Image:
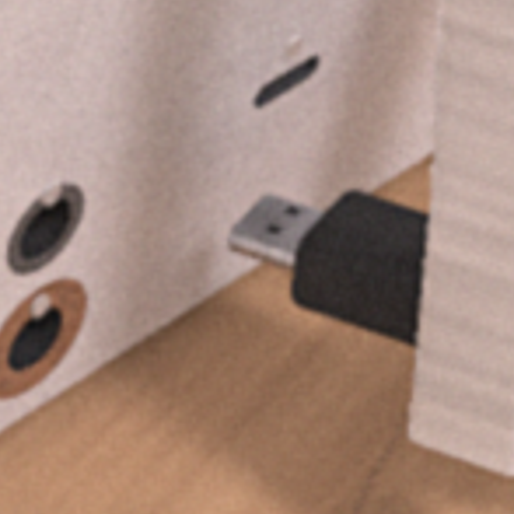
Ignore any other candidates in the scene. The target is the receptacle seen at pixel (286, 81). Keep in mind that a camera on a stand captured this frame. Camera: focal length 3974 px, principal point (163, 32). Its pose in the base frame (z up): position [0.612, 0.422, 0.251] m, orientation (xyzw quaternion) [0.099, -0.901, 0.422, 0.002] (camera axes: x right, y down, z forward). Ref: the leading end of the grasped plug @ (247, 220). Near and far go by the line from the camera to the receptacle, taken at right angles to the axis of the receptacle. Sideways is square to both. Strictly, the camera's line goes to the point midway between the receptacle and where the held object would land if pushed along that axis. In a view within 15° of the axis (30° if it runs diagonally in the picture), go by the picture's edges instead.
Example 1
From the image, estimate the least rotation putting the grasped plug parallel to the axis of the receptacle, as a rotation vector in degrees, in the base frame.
[-3, -5, -17]

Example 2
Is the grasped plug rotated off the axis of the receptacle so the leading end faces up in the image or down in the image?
Down

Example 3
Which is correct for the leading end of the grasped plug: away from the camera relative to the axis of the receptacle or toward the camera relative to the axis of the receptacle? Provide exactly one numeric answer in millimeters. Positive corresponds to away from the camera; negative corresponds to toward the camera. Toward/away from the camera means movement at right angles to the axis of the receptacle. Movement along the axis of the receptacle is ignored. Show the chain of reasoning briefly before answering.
Leading end at (247, 220), receptacle at (286, 81)
Gap along the axis ≈ 6.1 mm
Pushed straight in, it lands at (197, 183)
Its miss has a component of 13.3 px toward the camera
Scale that way ≈ 5.38 px/mm
Offset = 13.3 / 5.38 = 2.5 mm
=> -2.5

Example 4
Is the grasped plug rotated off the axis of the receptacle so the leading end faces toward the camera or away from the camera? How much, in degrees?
7° toward

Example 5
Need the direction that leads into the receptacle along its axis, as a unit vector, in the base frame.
[0.82, -0.57, 0.00]

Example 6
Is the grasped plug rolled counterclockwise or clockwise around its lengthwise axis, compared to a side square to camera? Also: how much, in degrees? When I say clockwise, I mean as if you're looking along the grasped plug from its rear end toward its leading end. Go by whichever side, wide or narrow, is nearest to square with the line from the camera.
34° counterclockwise

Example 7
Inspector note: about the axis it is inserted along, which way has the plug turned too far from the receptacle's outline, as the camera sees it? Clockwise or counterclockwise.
clockwise

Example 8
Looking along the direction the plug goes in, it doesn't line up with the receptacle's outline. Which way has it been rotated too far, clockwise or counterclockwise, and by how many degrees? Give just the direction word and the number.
clockwise 8

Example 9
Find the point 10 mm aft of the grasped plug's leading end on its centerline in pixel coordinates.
(351, 256)

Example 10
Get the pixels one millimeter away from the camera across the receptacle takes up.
5.3

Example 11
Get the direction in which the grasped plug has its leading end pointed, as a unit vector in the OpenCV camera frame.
[-0.88, -0.28, 0.37]

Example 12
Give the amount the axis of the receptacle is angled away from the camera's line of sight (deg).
62

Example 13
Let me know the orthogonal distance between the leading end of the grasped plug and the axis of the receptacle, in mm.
12.1
